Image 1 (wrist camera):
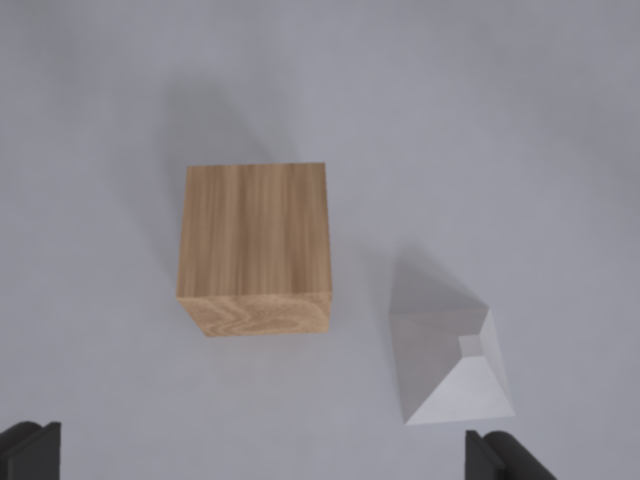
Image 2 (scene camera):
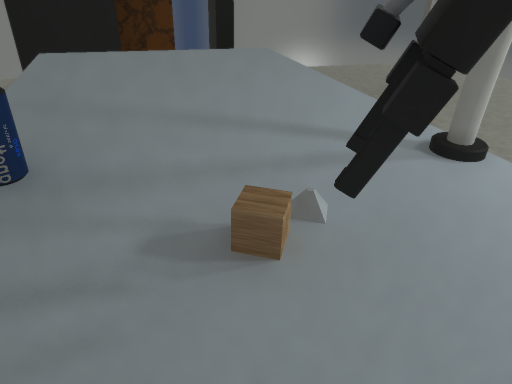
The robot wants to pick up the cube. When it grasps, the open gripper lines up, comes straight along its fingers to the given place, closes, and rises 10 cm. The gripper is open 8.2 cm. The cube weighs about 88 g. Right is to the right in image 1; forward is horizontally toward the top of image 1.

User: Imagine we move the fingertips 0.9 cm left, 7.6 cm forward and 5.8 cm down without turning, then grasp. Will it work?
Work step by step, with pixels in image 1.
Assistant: Open fingertips: (154, 250) and (371, 255)
Their height above the table: 4.0 cm
Way in: clear.
The fingers overlap it by 1.9 cm from their tips.
Width at the pads: 5.3 cm
Once gripped, the pads press on it head-on.
Weight: about 88 g
Center of mass: (262, 254)
The pads can hold that.
Answer: Yes
